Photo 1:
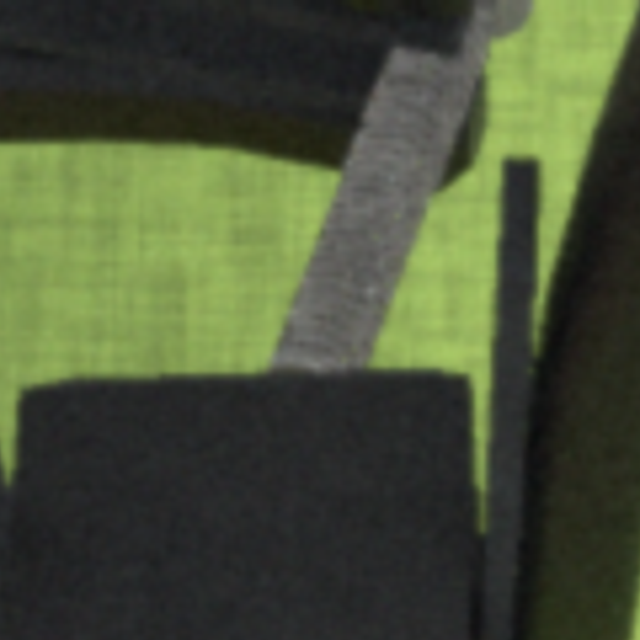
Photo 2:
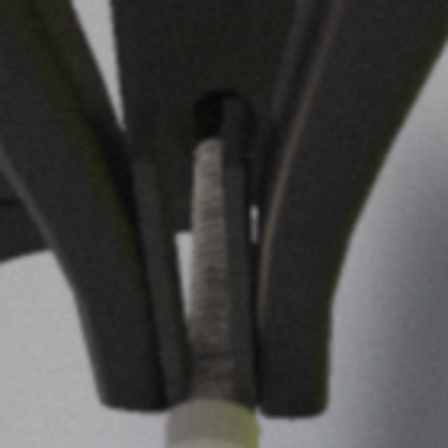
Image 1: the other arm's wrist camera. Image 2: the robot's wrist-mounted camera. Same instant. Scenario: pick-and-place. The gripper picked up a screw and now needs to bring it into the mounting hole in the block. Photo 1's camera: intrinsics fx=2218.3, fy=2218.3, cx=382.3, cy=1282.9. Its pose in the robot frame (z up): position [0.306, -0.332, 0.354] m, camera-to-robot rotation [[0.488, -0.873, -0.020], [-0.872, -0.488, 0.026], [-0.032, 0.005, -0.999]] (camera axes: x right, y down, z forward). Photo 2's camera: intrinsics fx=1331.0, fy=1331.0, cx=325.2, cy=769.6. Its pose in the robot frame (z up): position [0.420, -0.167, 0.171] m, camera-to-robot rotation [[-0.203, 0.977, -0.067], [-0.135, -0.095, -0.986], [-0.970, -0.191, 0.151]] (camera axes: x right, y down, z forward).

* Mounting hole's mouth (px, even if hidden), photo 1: [304, 460]
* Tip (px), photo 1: [308, 392]
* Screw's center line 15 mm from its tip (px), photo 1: [384, 194]
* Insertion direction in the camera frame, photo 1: [-0.02, 0.97, -0.25]
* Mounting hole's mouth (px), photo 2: [223, 129]
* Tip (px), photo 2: [224, 157]
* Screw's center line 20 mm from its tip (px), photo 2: [217, 323]
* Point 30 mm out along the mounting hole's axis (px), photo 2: [214, 311]
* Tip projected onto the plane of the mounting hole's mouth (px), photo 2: [225, 130]
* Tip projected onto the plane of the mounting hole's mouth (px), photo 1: [305, 462]
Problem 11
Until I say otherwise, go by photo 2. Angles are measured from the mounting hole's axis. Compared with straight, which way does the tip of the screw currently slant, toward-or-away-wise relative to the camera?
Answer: Toward the camera
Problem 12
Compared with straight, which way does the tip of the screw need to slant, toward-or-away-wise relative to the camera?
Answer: Away from the camera
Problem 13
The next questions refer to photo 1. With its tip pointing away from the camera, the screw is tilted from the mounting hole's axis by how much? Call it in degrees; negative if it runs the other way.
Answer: 3
